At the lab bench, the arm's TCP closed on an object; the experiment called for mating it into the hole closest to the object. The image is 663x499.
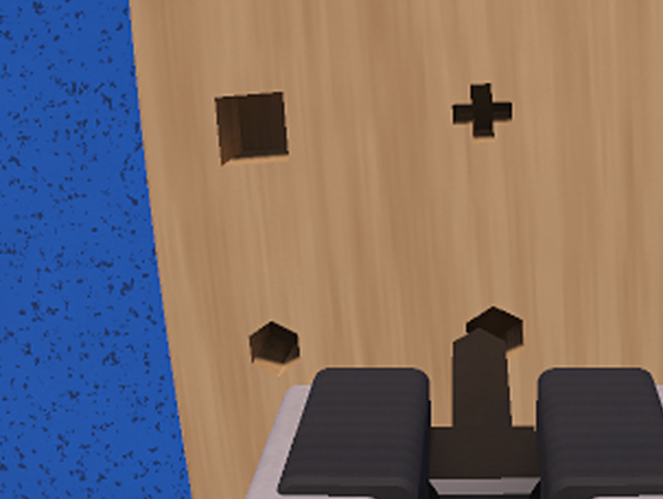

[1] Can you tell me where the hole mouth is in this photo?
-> (495, 337)

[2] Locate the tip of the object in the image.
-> (479, 355)

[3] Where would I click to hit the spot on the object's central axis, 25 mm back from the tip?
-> (482, 467)

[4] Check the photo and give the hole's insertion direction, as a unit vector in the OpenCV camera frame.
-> [0.00, -0.29, 0.96]

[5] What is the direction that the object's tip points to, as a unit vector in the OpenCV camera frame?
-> [-0.02, -0.43, 0.90]

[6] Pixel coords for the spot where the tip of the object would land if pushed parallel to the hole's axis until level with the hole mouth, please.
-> (479, 326)

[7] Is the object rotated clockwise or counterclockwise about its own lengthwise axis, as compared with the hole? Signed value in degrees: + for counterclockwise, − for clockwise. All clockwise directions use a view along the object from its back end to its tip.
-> -3

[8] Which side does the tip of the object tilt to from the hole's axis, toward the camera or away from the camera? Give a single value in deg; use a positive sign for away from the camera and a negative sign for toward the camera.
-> -8

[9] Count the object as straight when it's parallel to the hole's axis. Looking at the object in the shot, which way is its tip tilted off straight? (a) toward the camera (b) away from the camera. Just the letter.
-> a

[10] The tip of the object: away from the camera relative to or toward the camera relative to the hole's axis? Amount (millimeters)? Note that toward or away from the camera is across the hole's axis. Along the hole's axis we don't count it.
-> Toward, 1.4 mm

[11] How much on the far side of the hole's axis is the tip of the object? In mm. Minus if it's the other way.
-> -1.4
